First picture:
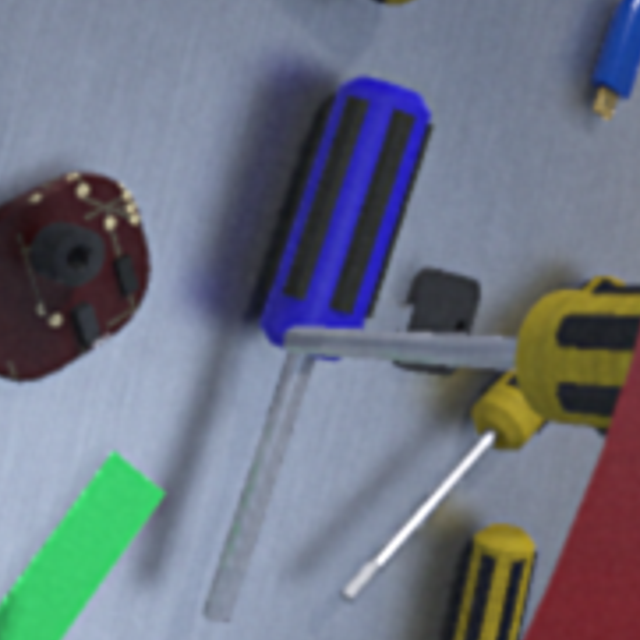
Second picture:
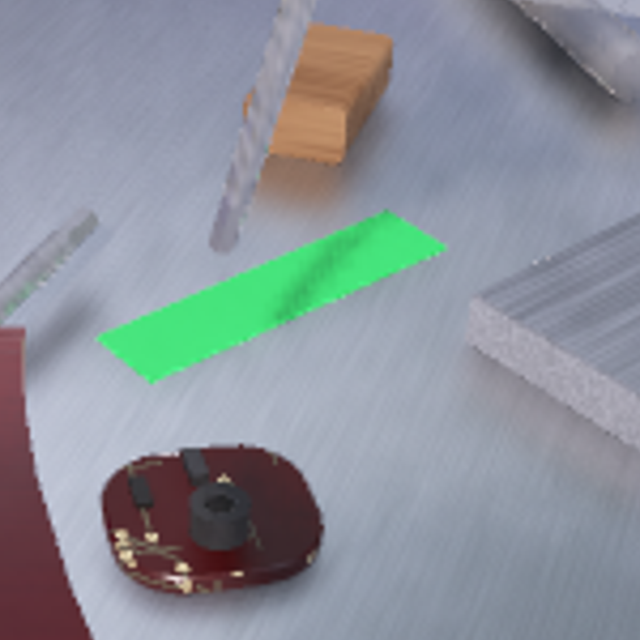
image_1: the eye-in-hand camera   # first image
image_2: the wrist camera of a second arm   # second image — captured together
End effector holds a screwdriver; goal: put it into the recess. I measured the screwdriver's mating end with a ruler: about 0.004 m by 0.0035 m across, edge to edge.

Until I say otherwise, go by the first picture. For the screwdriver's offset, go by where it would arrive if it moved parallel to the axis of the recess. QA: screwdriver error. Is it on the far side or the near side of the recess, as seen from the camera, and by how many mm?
Far side, 2.5 mm
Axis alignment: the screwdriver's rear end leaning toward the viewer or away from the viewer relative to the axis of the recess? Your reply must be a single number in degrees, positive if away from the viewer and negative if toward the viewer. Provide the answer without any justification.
-17
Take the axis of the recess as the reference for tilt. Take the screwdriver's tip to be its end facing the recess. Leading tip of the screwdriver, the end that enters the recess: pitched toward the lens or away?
Away
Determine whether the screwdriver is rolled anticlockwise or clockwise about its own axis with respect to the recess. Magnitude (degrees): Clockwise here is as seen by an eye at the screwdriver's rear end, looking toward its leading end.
Can't tell exactly from this view: somewhere between 25° clockwise and 16° anticlockwise. I'd look again from closer, or from another side.
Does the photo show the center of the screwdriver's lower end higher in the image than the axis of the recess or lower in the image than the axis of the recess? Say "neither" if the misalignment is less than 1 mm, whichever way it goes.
Lower
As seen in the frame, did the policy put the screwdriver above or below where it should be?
Below
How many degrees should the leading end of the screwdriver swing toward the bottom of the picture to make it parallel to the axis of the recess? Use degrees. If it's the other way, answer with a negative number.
-8
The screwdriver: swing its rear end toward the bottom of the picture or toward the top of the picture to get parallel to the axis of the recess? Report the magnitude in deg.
Down, 8°
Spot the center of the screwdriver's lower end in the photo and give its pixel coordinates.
(293, 340)
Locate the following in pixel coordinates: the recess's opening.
(80, 257)
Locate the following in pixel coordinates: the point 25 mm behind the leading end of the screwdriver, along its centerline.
(398, 346)
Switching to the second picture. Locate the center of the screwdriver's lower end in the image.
(221, 245)
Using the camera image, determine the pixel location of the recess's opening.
(220, 502)
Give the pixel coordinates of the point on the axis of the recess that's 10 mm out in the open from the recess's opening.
(222, 452)
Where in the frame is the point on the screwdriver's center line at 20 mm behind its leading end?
(253, 144)
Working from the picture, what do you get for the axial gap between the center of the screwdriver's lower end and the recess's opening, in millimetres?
45.2 mm
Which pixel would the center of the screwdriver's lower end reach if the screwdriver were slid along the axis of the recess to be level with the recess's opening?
(211, 490)
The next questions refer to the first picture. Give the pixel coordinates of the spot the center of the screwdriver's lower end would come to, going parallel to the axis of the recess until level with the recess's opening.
(87, 271)
